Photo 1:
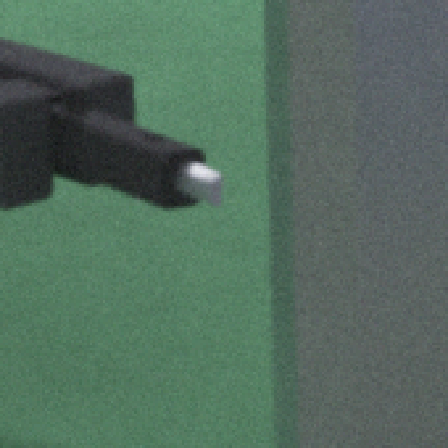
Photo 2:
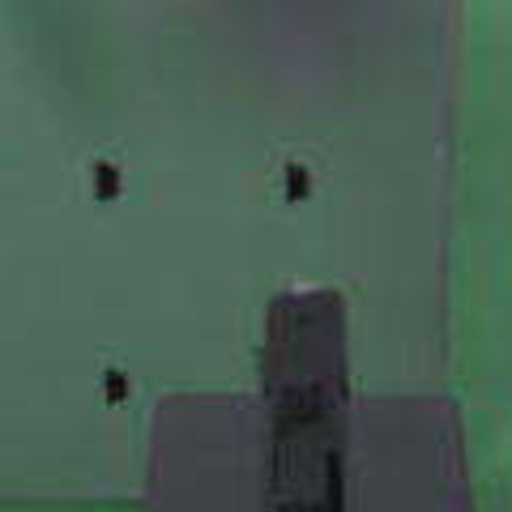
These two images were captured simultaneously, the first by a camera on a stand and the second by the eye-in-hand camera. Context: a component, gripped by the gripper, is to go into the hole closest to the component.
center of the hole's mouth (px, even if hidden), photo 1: [364, 235]
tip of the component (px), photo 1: [215, 191]
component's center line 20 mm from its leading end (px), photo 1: [121, 156]
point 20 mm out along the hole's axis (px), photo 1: [261, 202]
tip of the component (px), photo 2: [307, 299]
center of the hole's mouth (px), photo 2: [297, 183]
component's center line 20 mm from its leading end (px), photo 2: [307, 395]
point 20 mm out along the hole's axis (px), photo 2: [296, 263]
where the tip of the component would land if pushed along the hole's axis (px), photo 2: [308, 183]
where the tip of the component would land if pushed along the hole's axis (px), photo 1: [357, 236]

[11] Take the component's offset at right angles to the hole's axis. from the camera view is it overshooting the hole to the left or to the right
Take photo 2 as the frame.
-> to the right

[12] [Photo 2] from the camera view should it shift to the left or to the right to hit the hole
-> to the left

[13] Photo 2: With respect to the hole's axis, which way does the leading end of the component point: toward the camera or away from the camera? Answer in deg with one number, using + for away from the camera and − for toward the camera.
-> 2

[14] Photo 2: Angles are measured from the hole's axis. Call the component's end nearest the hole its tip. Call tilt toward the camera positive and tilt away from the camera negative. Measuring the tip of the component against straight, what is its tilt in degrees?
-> -2°

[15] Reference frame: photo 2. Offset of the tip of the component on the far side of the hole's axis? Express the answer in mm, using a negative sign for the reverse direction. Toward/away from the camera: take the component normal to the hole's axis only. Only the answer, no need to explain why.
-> 0.0

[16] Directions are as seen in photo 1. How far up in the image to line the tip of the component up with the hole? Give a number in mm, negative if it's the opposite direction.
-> 0.5

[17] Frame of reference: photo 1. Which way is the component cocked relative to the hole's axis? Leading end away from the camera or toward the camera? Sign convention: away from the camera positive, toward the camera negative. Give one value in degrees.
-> 1
